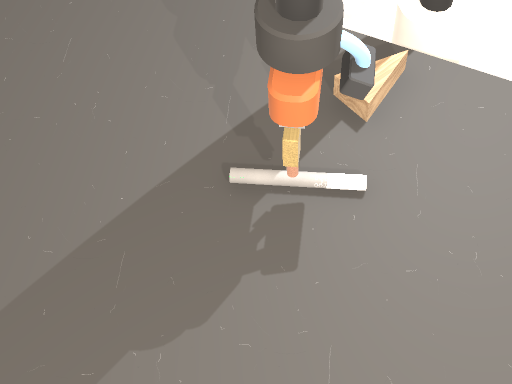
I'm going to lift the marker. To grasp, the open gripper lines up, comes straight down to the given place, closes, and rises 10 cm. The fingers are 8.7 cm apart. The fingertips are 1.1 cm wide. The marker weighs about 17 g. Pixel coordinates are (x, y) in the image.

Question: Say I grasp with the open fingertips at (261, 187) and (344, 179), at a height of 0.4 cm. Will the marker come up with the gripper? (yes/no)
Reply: no
